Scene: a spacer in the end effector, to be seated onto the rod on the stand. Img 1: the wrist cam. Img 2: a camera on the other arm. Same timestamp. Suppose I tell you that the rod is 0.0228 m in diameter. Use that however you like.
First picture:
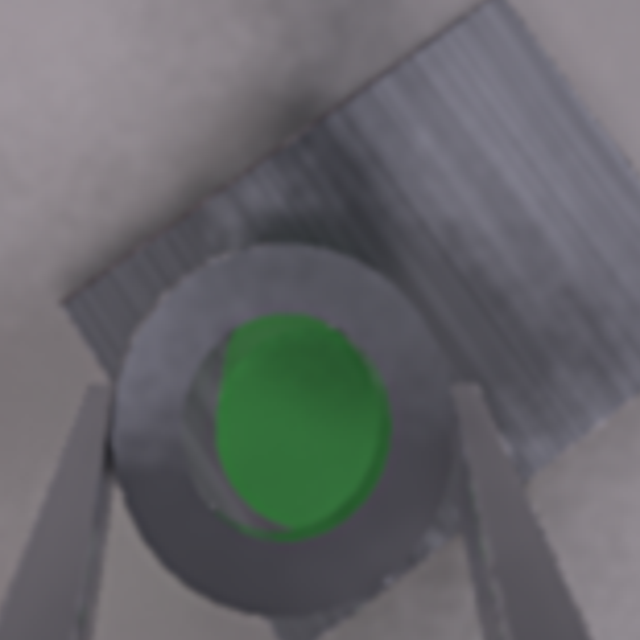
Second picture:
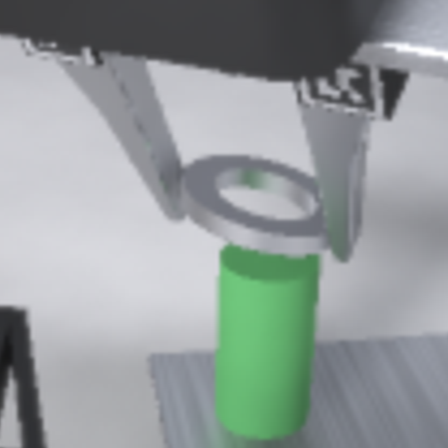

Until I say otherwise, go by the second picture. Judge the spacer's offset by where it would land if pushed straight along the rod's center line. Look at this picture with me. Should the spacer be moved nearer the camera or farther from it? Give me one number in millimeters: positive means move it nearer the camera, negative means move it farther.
+4.1 mm

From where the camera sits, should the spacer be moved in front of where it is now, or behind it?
in front

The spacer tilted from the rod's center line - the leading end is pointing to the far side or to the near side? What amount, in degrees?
0.5° to the far side
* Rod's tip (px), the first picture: (312, 427)
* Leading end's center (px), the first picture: (279, 418)
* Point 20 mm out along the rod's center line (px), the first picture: (320, 468)
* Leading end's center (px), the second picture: (260, 212)
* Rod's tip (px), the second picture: (270, 257)
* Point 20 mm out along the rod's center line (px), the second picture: (274, 175)
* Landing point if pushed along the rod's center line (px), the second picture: (258, 248)
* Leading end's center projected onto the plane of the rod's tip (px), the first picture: (277, 403)
